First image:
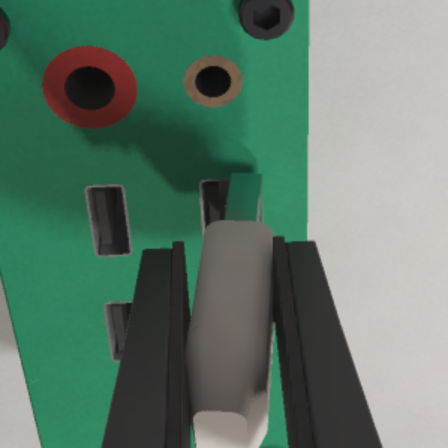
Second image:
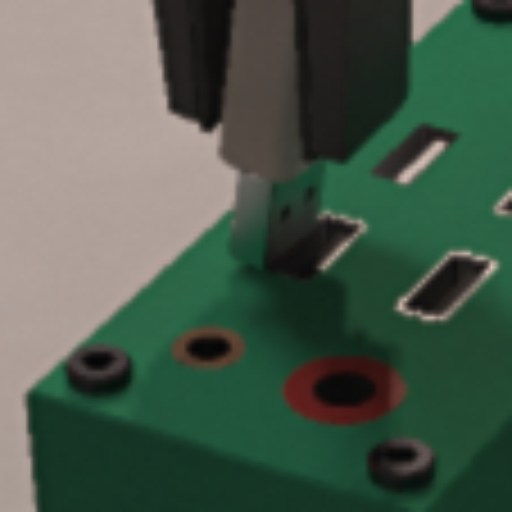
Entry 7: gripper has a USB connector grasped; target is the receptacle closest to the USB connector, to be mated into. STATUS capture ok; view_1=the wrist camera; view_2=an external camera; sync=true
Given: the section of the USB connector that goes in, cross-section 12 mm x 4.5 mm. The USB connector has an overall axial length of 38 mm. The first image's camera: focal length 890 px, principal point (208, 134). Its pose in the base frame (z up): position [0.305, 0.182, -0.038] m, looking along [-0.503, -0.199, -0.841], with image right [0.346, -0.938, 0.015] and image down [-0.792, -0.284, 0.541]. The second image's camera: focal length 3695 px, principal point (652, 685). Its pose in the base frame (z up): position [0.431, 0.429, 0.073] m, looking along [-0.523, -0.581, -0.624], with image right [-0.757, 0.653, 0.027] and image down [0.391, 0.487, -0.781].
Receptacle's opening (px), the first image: (220, 215)
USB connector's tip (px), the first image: (247, 204)
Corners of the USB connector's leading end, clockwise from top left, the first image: (230, 171), (262, 172), (264, 236), (233, 235)
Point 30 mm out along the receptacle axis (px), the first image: (227, 375)
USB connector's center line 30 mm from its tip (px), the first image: (228, 377)
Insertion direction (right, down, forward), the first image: [-0.02, -0.54, 0.84]
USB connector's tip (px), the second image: (273, 241)
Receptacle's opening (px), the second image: (315, 247)
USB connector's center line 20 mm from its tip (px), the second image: (294, 78)
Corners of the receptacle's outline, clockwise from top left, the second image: (266, 268), (324, 214), (364, 226), (306, 280)
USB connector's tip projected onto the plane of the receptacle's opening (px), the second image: (273, 248)
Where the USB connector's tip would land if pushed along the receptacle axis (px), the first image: (247, 201)
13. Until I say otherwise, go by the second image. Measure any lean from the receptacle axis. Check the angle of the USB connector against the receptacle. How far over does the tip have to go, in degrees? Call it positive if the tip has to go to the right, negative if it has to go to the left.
+8°
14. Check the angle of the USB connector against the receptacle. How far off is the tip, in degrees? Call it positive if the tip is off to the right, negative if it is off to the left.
-8°
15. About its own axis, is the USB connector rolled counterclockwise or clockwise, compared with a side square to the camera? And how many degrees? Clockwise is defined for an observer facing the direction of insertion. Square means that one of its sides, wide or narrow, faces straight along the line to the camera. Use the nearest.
Clockwise, 27°
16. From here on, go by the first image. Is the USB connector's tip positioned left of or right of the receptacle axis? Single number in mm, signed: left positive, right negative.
-3.9
